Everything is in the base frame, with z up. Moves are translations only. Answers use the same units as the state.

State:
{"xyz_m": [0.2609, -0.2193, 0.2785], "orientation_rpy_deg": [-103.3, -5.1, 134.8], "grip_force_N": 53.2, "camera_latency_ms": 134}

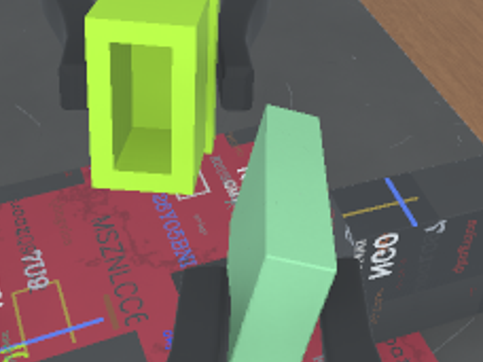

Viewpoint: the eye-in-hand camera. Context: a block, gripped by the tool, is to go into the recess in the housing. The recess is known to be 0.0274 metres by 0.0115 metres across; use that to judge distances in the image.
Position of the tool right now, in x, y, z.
[0.2609, -0.2193, 0.2785]
